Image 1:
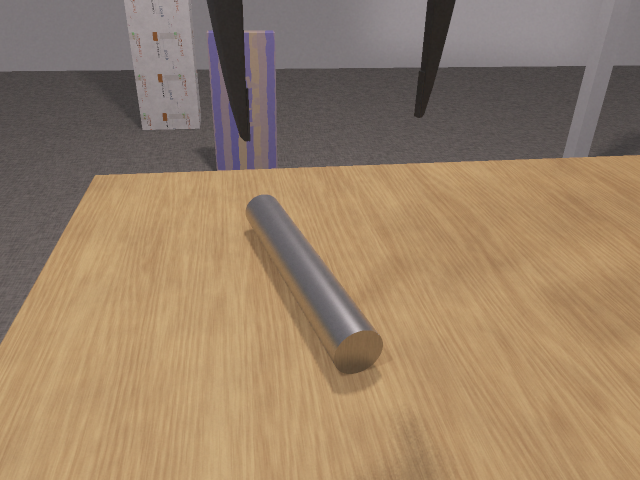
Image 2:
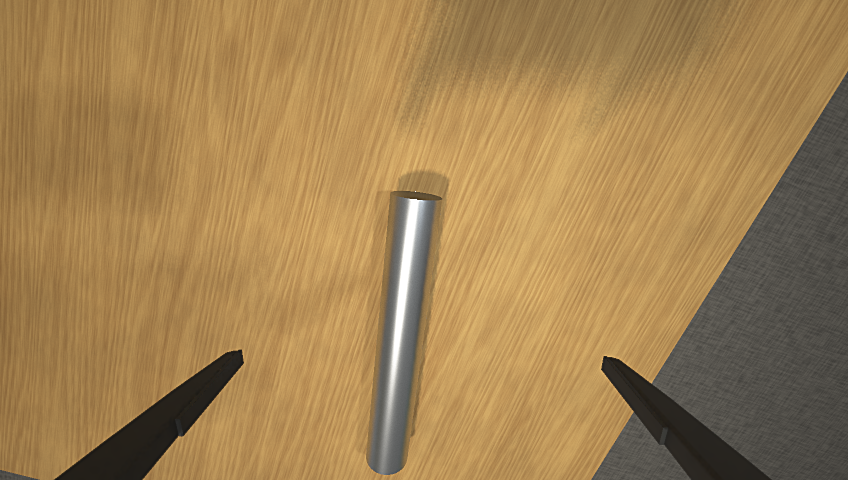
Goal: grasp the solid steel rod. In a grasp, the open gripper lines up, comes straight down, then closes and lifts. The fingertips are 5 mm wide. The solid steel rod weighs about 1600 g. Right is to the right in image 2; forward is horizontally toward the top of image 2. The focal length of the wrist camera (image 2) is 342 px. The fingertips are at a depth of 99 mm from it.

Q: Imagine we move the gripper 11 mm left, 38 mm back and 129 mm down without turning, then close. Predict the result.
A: It slips out of the fingers as they lift.
